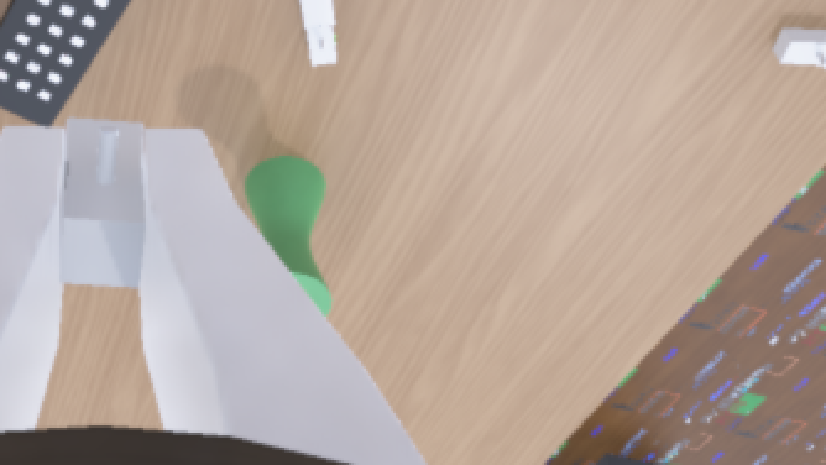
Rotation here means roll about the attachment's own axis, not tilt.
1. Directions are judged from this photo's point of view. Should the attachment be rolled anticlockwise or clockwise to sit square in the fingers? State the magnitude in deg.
Anticlockwise, 3°
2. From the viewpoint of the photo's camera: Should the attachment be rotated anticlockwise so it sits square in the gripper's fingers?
Yes
